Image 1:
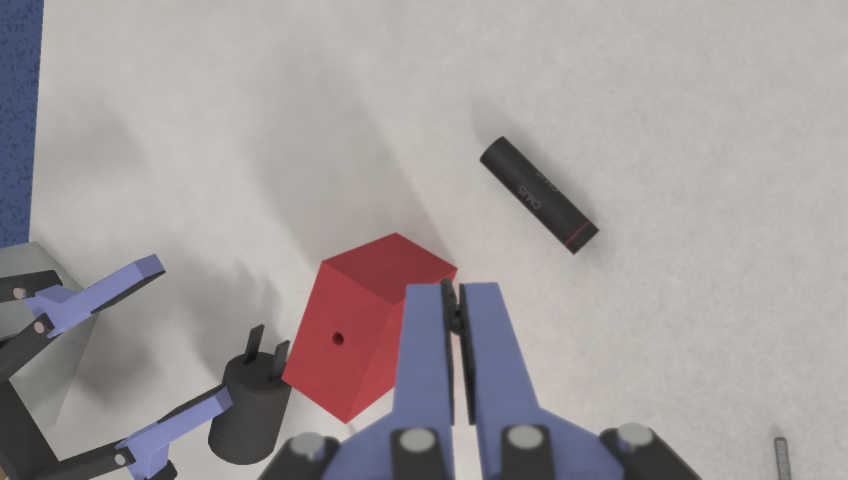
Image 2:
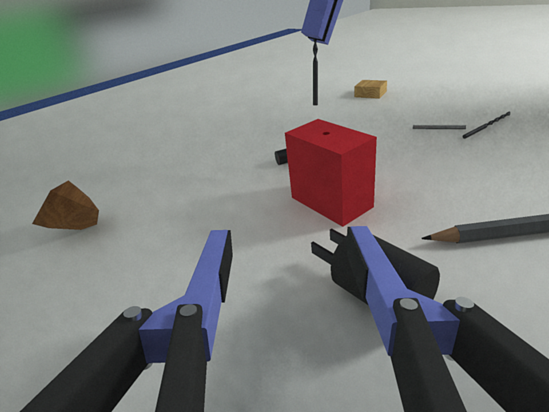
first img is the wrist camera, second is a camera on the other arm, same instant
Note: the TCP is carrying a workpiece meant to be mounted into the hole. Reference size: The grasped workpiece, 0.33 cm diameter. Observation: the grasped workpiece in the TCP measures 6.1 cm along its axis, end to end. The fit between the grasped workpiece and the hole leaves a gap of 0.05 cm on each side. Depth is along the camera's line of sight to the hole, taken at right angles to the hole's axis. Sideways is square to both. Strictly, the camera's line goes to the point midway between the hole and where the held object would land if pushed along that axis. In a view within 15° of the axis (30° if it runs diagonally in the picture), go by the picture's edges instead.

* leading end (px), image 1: (445,283)
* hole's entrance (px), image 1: (337,338)
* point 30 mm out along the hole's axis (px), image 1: (273,375)
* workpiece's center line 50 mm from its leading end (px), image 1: (454,318)
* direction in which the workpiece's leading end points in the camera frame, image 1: [0.00, -0.07, 1.00]
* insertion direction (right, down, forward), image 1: [0.46, -0.20, 0.87]
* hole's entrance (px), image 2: (326,133)
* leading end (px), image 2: (315,105)
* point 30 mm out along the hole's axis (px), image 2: (323,77)
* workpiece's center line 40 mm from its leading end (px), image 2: (315,41)
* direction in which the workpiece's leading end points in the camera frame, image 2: [0.01, 0.99, 0.10]
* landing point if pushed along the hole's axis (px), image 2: (315,107)
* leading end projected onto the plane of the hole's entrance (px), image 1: (448,281)

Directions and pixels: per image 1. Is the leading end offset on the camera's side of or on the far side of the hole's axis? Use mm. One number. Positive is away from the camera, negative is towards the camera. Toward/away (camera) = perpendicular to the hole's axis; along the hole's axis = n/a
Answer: -43.0

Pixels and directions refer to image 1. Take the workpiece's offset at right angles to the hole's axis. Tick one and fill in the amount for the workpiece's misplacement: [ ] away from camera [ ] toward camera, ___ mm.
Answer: Toward camera, 43.0 mm

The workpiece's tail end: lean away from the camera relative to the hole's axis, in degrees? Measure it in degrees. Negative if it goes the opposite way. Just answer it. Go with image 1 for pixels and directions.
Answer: -28

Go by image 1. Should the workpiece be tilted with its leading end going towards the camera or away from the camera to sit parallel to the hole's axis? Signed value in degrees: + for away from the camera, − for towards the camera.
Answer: -28

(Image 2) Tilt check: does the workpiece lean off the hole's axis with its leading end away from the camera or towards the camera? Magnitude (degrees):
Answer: towards, 28°

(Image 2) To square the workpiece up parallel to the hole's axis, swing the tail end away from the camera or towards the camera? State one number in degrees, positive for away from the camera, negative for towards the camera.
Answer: -28
